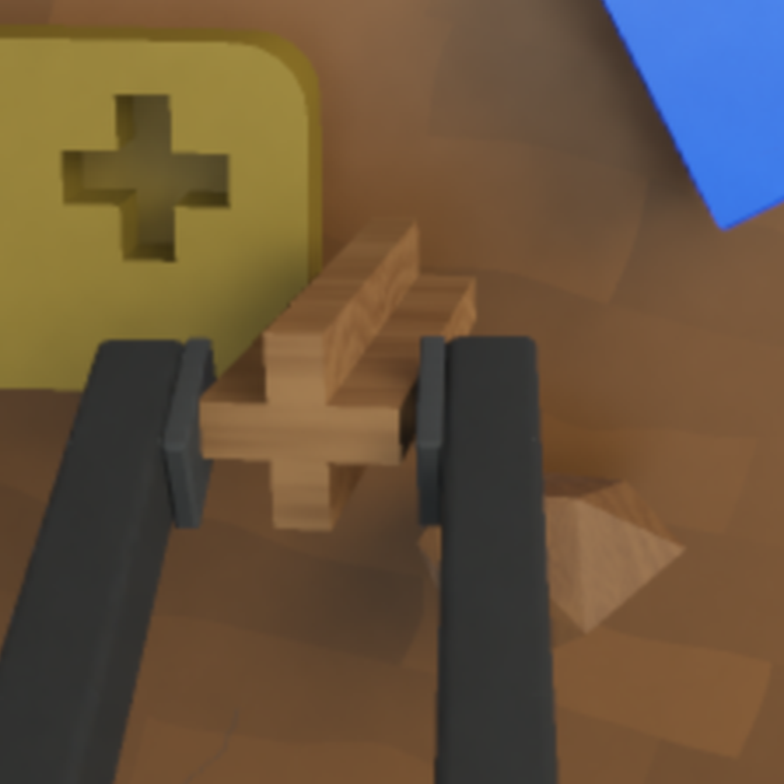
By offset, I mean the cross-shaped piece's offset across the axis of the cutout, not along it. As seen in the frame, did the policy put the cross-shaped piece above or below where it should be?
Below

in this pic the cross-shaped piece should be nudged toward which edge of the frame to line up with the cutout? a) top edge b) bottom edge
a

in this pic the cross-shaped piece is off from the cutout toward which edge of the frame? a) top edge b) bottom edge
b

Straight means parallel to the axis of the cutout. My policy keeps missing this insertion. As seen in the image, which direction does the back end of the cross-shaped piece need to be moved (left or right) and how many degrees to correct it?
Right, 7 degrees

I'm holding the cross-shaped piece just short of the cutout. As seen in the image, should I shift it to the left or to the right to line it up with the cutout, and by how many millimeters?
To the left, 30.5 mm

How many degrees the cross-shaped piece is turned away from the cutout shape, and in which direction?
2° counterclockwise

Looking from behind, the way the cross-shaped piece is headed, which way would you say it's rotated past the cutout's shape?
Counterclockwise.

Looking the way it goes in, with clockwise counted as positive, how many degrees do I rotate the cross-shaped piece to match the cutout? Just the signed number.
+2
